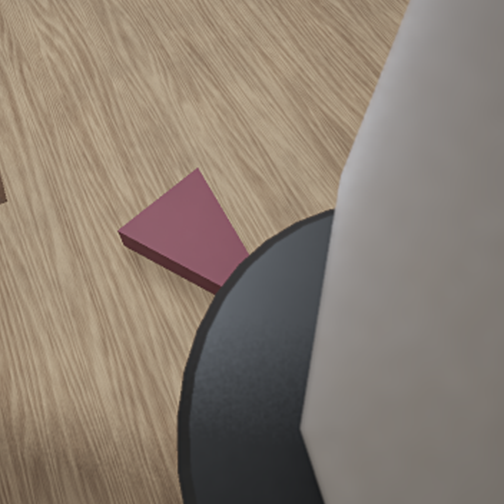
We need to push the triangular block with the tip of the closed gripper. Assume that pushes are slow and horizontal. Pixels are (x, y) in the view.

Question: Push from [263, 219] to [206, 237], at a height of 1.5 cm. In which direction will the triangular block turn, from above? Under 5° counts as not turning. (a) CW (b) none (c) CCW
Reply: b

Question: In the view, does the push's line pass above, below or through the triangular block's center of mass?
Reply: Through it

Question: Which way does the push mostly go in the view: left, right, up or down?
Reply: left
